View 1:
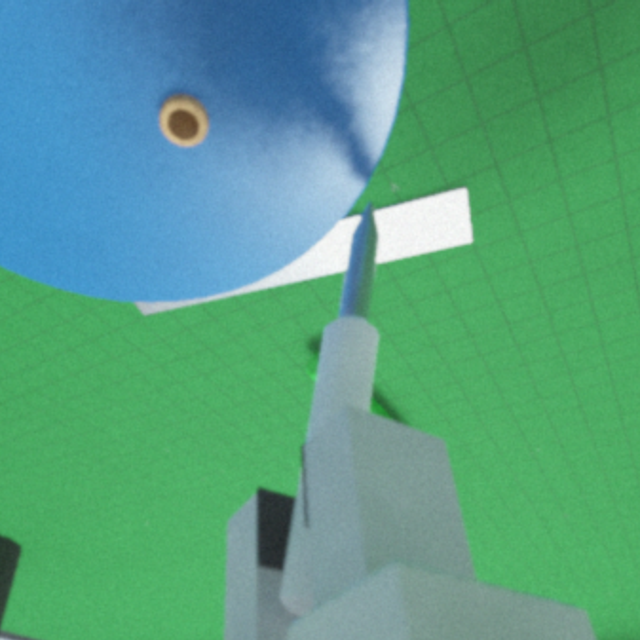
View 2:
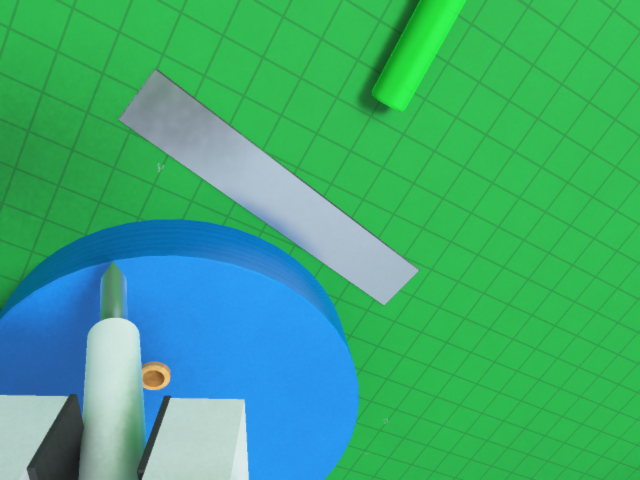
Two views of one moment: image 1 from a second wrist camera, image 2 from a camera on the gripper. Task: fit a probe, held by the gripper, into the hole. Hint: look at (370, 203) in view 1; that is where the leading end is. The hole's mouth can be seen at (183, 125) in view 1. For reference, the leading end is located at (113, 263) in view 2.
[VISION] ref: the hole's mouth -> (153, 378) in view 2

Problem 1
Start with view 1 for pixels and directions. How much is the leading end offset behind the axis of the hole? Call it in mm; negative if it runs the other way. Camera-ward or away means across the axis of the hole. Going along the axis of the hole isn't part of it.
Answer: 12.0
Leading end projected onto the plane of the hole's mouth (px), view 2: (114, 260)
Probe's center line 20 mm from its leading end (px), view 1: (358, 281)
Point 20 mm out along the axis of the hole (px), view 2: (145, 429)
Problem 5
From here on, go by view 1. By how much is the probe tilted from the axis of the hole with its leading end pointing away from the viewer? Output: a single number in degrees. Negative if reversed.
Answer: -8.0
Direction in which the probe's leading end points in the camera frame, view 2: [-0.31, -0.46, 0.83]
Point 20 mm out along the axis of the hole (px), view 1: (167, 195)
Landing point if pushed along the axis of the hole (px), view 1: (370, 198)
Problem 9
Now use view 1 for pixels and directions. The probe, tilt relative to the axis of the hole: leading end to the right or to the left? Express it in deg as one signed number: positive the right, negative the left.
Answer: 5.0
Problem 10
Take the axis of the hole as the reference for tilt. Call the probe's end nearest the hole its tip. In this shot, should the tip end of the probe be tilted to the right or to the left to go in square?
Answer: It should be tilted to the left.
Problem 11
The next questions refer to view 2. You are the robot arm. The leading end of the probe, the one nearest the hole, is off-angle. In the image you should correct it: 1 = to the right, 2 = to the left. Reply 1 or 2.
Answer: 1
